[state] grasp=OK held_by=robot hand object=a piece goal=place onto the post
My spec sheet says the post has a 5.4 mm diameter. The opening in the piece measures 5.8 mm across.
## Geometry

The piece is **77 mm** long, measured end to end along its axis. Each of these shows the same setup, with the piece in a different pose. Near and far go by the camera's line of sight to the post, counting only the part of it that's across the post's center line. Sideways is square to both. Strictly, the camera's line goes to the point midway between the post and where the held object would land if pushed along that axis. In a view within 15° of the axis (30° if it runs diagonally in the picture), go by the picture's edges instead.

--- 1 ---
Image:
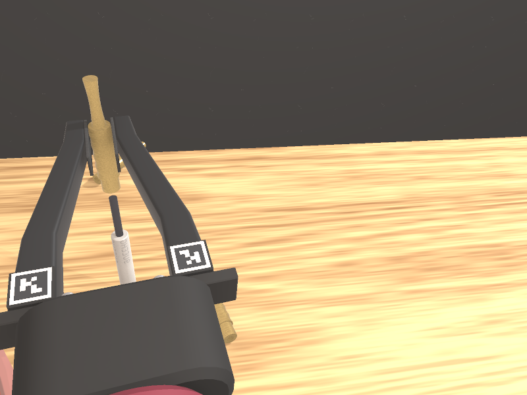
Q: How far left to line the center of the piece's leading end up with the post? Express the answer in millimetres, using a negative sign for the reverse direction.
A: 0
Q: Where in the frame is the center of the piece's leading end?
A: (111, 188)
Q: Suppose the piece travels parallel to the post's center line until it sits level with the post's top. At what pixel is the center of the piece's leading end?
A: (113, 198)
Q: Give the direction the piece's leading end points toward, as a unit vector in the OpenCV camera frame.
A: [-0.06, 0.75, 0.65]

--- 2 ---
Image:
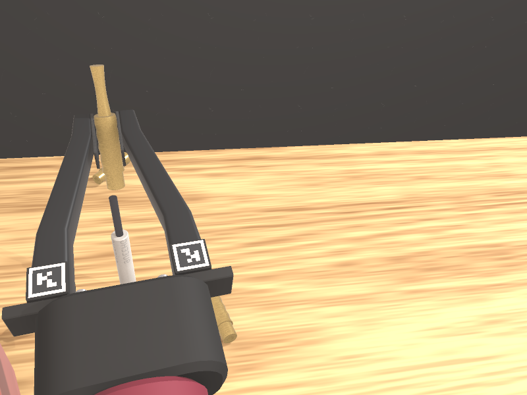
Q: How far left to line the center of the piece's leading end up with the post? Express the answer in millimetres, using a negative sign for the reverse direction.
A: 3
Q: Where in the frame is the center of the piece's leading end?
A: (116, 187)
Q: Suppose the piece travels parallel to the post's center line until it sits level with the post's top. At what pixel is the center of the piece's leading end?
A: (117, 197)
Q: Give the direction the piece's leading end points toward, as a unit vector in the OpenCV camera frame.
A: [0.02, 0.91, 0.40]

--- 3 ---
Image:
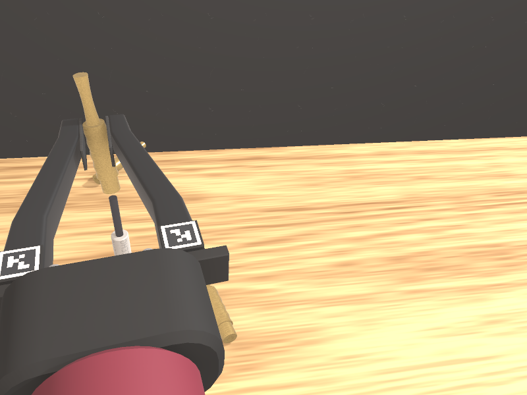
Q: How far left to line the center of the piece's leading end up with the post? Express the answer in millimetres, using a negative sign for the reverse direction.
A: 0
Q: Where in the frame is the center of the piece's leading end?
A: (111, 189)
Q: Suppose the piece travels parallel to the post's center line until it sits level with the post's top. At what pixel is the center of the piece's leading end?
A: (113, 199)
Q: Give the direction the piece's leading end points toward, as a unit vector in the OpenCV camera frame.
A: [0.04, 0.81, 0.58]

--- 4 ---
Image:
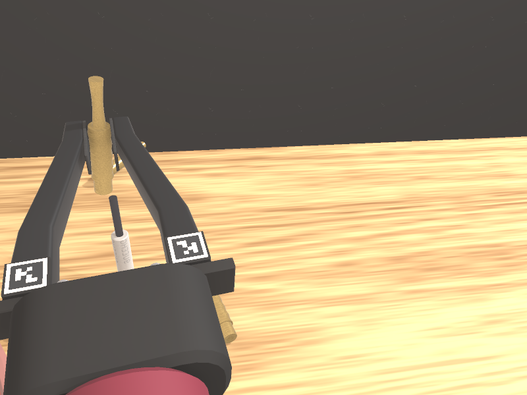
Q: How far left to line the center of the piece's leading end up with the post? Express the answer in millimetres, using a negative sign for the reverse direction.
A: -5
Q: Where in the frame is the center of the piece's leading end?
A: (103, 190)
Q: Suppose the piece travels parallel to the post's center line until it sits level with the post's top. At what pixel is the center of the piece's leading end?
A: (105, 198)
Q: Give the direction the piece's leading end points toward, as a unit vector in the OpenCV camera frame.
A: [-0.15, 0.78, 0.61]

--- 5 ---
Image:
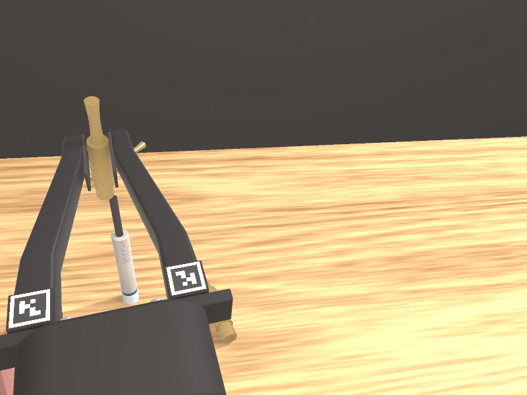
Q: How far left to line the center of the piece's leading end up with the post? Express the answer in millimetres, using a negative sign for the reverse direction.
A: -4
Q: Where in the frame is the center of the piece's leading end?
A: (105, 194)
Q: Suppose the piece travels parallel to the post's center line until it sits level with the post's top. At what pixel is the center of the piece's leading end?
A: (105, 195)
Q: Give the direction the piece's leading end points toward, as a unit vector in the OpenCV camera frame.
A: [-0.16, 0.65, 0.74]

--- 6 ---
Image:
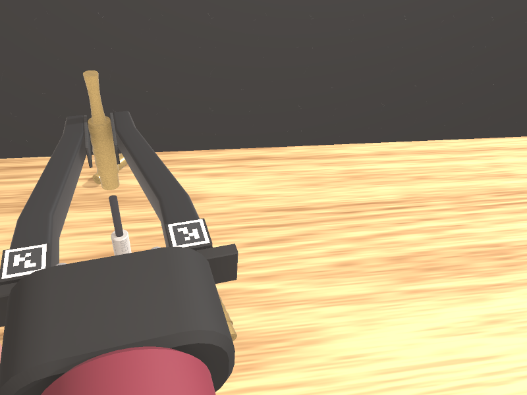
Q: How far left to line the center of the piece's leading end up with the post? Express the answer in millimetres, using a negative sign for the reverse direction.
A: 0
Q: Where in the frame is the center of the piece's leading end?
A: (110, 185)
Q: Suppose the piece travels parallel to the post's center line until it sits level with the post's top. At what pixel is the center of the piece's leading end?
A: (112, 197)
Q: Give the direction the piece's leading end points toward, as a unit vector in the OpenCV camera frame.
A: [-0.07, 0.77, 0.63]

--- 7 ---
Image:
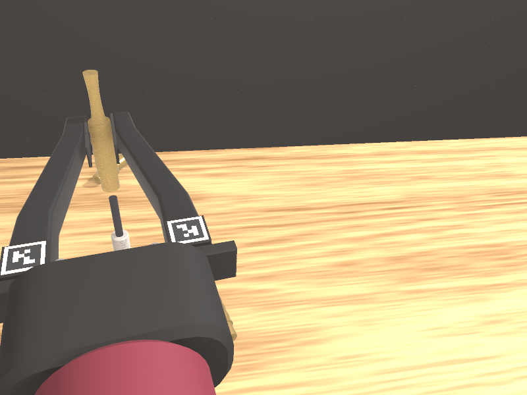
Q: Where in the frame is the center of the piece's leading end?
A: (110, 187)
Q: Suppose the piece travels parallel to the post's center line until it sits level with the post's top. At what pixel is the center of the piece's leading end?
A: (113, 199)
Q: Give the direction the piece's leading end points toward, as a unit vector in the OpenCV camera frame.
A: [-0.05, 0.81, 0.59]

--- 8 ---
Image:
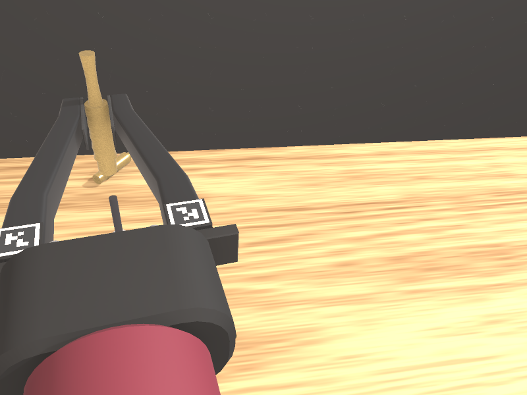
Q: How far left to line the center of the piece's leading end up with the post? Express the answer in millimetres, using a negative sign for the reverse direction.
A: 0
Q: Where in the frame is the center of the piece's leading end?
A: (108, 171)
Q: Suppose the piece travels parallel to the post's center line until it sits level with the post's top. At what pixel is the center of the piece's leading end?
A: (113, 197)
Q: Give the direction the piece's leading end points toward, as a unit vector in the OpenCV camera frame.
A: [-0.06, 0.77, 0.63]
